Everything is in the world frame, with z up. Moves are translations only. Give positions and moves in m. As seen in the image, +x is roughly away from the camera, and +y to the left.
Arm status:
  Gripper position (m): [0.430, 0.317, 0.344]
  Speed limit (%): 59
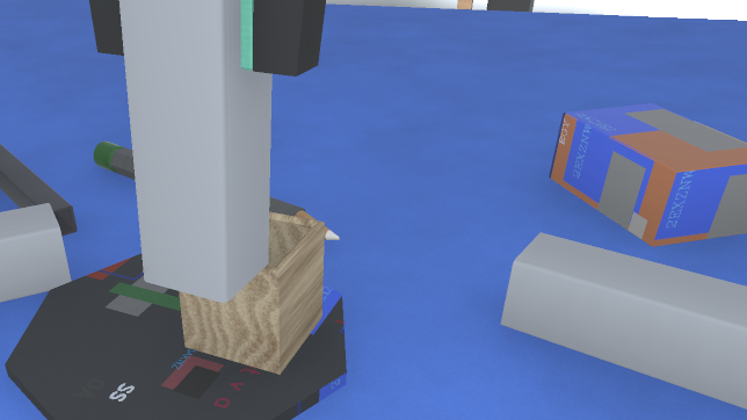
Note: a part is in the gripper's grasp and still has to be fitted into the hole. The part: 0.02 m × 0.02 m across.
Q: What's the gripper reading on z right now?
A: 0.344 m

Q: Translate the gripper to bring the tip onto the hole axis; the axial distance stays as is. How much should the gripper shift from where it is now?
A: [0.017, -0.011, 0.000]

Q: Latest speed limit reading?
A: 59%
